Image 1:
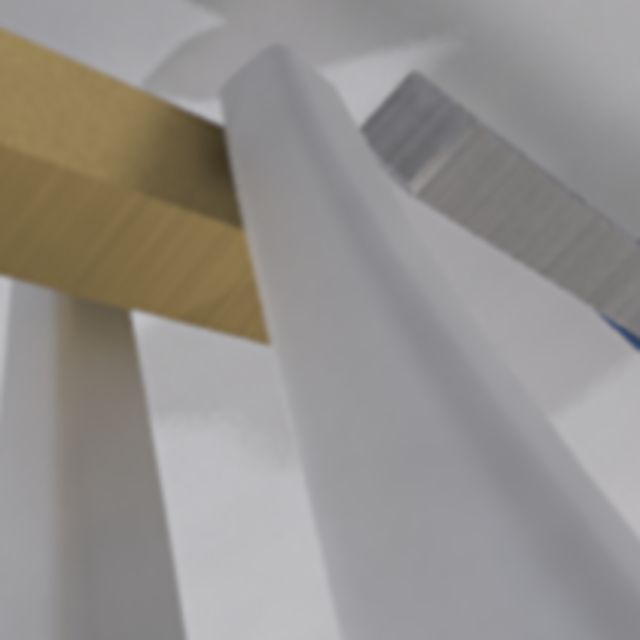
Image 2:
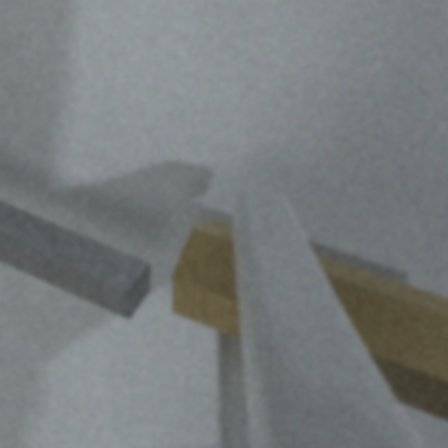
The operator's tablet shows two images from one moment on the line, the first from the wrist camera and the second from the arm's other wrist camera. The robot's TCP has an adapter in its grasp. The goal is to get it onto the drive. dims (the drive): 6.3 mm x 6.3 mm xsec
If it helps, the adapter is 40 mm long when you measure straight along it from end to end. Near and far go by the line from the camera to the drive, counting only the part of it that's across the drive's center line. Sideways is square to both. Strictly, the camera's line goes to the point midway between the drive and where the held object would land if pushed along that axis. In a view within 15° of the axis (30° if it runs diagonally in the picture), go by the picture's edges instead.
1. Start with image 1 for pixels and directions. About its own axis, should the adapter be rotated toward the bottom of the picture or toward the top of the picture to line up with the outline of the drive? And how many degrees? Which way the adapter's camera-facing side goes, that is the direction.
Down, 2°
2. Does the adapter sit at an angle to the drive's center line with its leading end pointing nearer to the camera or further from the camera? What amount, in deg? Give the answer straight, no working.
Nearer, 1°
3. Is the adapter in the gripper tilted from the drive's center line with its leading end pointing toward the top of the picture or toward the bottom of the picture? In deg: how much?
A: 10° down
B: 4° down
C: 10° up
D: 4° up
D
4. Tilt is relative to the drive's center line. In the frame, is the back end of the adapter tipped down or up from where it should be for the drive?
down
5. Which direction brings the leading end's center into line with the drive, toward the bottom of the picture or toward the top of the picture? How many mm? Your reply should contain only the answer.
Up, 11.6 mm
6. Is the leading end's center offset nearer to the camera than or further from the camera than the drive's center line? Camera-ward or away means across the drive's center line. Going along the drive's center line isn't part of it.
Further
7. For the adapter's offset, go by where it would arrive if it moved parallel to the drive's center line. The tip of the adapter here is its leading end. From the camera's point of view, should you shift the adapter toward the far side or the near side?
The near side
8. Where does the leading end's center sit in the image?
[249, 246]
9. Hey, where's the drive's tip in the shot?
[409, 129]
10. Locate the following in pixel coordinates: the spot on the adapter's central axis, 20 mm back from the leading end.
[53, 178]
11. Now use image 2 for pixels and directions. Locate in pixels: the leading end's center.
[191, 264]
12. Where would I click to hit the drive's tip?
[141, 292]
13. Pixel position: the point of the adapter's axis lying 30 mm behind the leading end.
[429, 351]
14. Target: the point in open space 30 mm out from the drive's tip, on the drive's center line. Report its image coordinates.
[344, 380]
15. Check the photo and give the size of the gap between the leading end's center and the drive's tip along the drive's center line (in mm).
7.6 mm
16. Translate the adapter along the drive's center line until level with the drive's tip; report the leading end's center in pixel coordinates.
[138, 242]
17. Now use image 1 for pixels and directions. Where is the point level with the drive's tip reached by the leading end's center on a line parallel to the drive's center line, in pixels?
[305, 272]
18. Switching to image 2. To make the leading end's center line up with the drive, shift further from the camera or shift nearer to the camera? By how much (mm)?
Further, 10.0 mm
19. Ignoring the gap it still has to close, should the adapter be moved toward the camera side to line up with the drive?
No
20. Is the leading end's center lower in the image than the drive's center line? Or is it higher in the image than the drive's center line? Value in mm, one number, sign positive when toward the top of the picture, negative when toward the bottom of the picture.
6.1
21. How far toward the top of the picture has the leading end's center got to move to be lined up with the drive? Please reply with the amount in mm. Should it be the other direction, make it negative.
-6.1
